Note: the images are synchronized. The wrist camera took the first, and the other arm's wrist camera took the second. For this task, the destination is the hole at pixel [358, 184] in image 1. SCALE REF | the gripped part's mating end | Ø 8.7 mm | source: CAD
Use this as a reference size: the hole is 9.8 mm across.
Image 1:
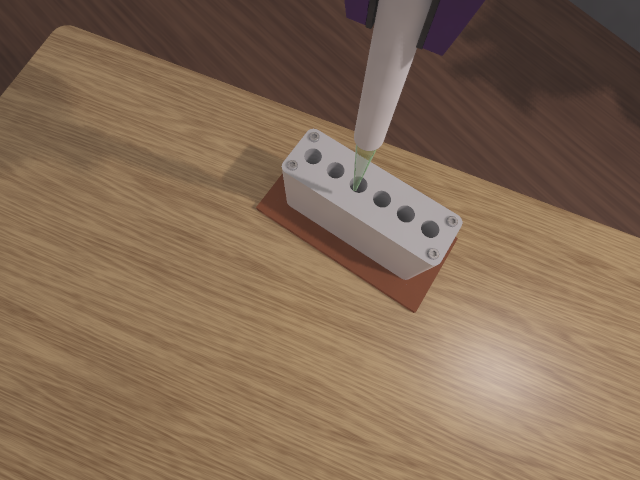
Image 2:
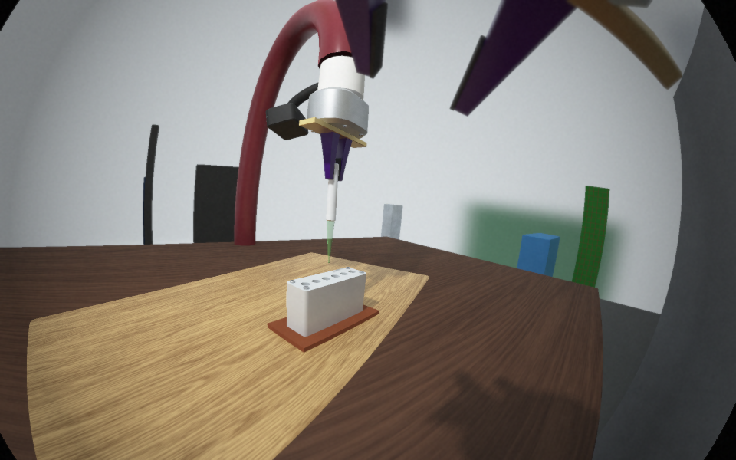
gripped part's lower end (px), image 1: (354, 189)
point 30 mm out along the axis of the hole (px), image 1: (368, 156)
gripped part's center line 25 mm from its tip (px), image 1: (360, 166)
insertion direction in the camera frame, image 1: [-0.04, 0.26, 0.96]
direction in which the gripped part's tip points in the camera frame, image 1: [0.00, 0.23, 0.97]
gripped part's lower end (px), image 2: (328, 262)
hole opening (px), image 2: (335, 276)
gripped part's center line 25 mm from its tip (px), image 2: (329, 240)
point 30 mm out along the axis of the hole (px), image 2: (337, 250)
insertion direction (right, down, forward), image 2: [-0.09, 0.99, 0.13]
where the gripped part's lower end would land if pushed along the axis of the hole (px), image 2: (328, 274)
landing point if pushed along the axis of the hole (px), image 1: (351, 199)
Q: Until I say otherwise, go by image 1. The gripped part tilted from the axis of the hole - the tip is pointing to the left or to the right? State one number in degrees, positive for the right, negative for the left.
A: 2
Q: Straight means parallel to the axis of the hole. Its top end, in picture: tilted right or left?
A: left
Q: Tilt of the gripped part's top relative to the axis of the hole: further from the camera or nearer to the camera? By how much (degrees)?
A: 3 degrees nearer
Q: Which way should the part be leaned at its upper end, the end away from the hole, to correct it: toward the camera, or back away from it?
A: Back away from it
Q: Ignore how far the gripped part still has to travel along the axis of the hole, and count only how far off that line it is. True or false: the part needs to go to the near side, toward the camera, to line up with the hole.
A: False
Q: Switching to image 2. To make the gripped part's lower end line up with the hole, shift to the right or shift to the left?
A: right
